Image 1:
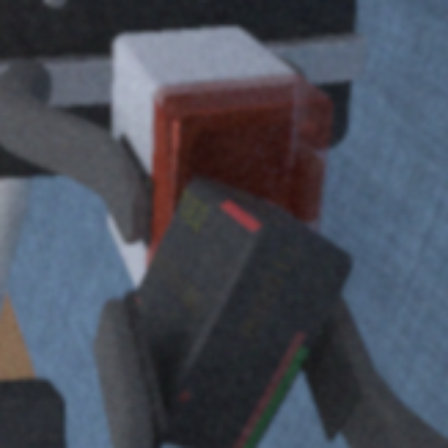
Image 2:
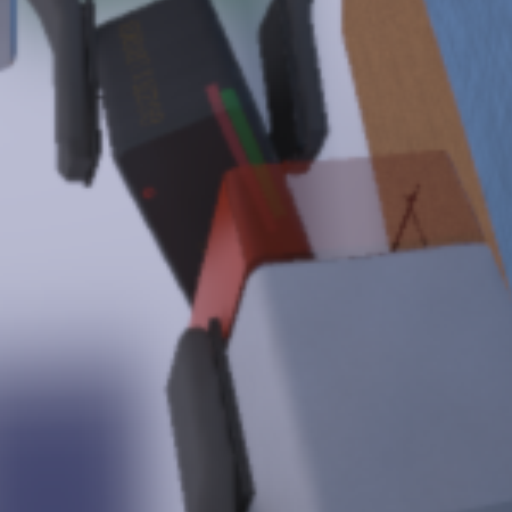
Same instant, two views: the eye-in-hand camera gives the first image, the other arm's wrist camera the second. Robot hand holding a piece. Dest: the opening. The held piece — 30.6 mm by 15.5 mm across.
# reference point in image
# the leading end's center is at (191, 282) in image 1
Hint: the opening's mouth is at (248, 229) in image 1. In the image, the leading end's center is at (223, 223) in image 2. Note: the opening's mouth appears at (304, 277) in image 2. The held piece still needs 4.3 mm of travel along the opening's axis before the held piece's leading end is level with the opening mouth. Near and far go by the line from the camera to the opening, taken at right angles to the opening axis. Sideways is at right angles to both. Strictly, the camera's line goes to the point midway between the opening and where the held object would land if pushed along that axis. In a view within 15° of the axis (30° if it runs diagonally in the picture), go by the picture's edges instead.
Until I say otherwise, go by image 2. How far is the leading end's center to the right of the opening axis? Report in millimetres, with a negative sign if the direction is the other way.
-7
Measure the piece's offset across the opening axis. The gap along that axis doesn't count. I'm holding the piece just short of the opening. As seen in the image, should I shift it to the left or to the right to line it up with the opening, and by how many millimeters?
To the right, 7 mm
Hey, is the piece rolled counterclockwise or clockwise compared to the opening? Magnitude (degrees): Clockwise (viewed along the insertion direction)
26 degrees clockwise
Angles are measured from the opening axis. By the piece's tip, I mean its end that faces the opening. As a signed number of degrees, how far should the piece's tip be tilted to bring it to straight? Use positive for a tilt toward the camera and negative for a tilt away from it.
-10°
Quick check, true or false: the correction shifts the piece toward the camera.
False
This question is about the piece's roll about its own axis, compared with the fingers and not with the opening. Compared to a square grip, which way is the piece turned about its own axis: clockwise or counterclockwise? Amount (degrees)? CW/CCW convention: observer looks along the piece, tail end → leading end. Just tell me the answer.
26 degrees clockwise
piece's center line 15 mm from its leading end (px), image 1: (225, 319)
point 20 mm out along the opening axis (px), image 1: (295, 293)
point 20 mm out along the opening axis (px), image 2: (268, 153)
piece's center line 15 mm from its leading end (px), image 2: (200, 145)
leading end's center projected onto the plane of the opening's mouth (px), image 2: (229, 252)
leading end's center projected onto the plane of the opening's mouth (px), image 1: (184, 269)
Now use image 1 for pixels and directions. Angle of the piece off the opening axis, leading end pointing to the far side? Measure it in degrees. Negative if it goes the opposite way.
+7
